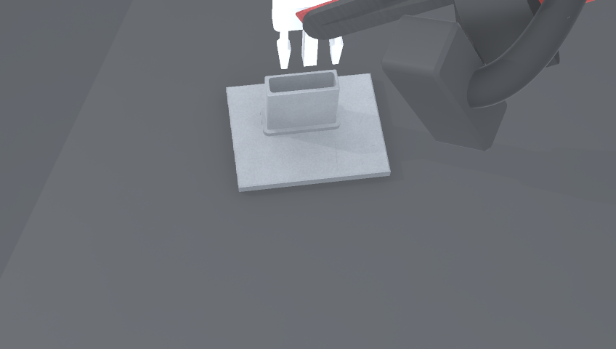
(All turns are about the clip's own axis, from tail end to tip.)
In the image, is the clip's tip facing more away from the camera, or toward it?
Away
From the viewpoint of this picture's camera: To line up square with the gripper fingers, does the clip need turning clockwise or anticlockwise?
Clockwise
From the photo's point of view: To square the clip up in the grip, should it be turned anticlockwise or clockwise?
Clockwise
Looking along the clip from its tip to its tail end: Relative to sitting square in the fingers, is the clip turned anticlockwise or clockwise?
Clockwise
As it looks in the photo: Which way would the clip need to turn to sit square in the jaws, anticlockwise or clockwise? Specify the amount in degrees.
Clockwise, 6 deg
